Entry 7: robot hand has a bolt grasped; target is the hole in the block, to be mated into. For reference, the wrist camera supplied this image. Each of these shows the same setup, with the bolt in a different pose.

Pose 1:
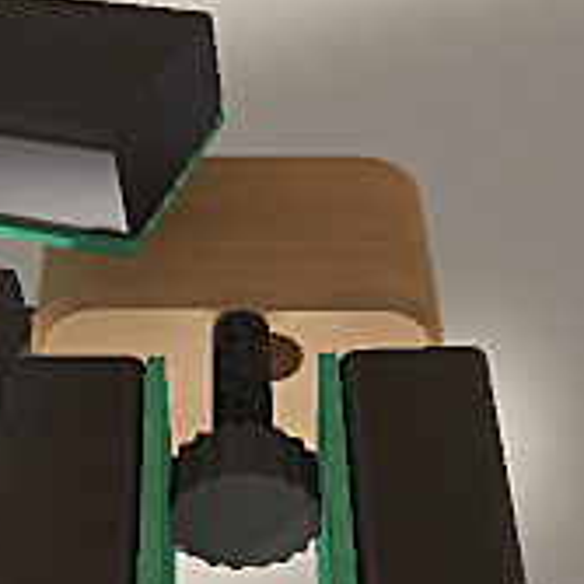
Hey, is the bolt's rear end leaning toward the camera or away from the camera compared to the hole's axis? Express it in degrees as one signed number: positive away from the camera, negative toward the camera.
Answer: 0

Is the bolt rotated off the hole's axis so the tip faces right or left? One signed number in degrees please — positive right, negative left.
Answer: 0

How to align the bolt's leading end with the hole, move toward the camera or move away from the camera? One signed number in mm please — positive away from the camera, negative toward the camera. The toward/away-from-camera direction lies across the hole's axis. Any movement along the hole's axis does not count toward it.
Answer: 4
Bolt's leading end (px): (240, 329)
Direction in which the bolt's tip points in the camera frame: [-0.01, -0.59, 0.81]

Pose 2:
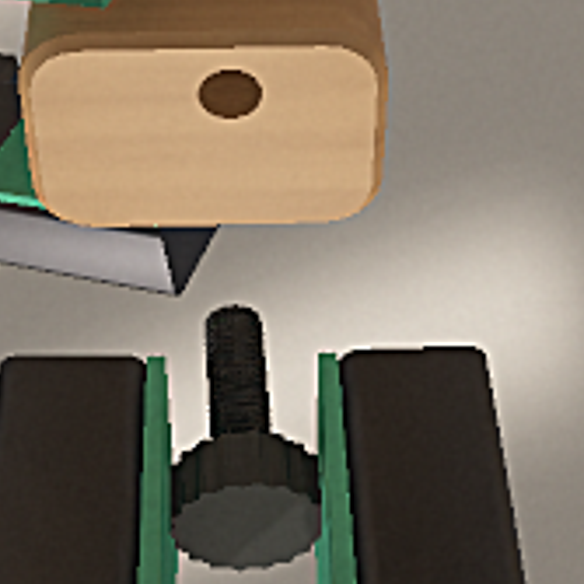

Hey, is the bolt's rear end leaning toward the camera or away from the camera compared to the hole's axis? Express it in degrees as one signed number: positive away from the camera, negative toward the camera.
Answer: 0

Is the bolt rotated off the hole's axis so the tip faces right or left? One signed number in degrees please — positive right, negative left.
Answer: -2

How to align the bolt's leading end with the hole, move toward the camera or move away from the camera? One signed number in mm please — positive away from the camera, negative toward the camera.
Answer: -1
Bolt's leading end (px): (233, 322)
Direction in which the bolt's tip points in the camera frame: [-0.06, -0.65, 0.76]

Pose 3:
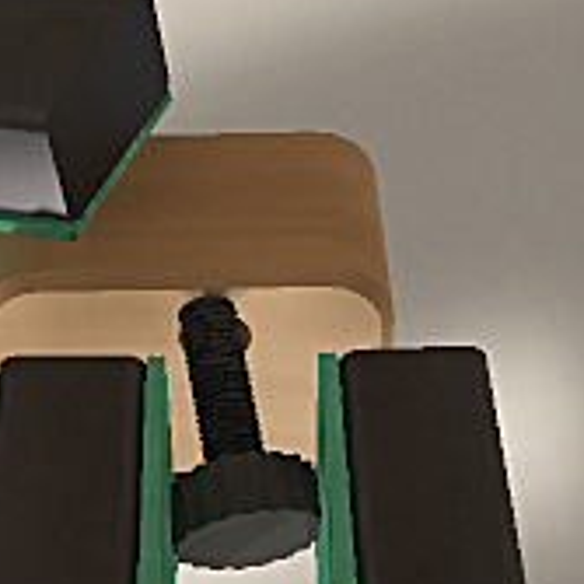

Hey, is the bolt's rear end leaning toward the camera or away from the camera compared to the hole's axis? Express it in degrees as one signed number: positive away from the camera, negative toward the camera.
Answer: 16

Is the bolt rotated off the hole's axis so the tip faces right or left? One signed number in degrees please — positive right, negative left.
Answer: -9

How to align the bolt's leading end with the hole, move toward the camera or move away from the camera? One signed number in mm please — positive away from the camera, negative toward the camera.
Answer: 5
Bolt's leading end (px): (206, 309)
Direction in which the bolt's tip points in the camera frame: [-0.17, -0.78, 0.60]

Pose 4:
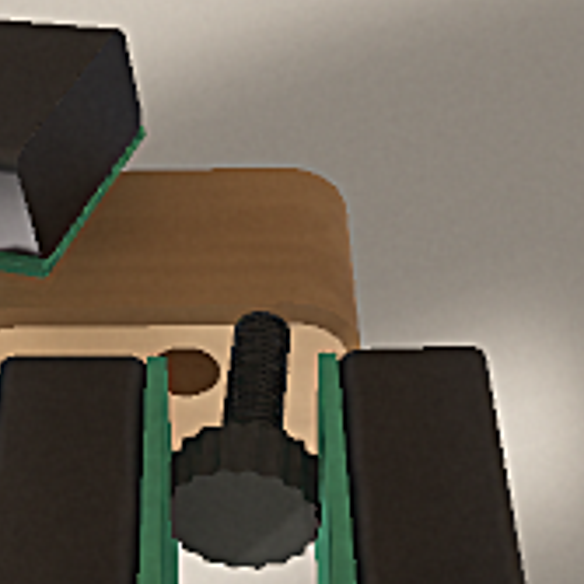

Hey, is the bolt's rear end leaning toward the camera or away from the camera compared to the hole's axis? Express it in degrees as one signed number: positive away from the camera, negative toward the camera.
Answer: -1

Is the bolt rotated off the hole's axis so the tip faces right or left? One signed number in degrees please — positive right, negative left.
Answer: 6

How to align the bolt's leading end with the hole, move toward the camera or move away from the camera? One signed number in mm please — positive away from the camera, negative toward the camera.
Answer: 5
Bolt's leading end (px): (262, 330)
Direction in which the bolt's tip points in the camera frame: [0.09, -0.58, 0.81]

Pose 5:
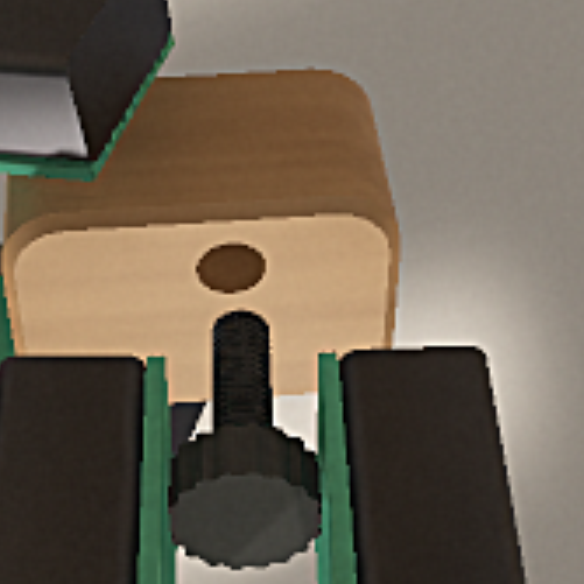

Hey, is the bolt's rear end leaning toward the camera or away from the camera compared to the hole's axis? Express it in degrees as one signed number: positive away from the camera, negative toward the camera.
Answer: -2

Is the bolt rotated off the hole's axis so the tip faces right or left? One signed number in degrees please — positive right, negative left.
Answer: 3

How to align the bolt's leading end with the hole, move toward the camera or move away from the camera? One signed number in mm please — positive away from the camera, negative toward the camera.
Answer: 1
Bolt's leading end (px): (240, 329)
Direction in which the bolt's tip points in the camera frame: [-0.01, -0.59, 0.81]
